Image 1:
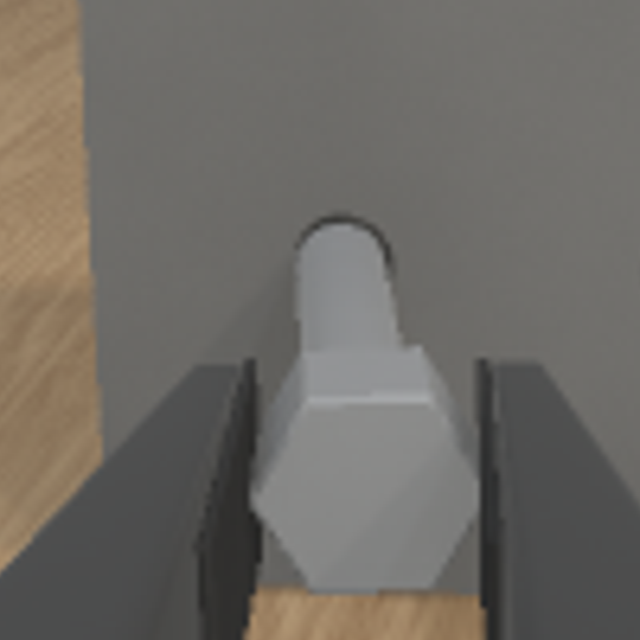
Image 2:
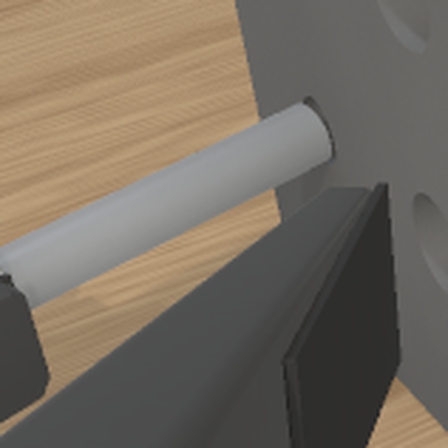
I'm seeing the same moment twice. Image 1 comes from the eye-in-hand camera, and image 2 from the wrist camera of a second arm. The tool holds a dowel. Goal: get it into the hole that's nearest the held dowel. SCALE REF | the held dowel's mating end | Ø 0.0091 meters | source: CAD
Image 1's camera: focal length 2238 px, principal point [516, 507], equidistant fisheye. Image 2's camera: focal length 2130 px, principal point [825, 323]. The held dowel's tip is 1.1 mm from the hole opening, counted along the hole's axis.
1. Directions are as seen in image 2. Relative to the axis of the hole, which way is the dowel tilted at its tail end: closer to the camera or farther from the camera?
Closer

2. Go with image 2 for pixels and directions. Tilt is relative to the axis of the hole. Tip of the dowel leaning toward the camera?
No
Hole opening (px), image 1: [343, 264]
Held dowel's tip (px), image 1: [340, 266]
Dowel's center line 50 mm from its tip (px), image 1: [363, 439]
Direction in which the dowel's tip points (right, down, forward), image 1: [-0.11, -0.38, 0.92]
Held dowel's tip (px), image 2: [312, 132]
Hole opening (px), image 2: [319, 130]
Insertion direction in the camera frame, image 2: [0.82, -0.35, 0.45]
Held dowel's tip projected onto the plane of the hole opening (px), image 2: [319, 130]
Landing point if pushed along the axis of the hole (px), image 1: [342, 263]
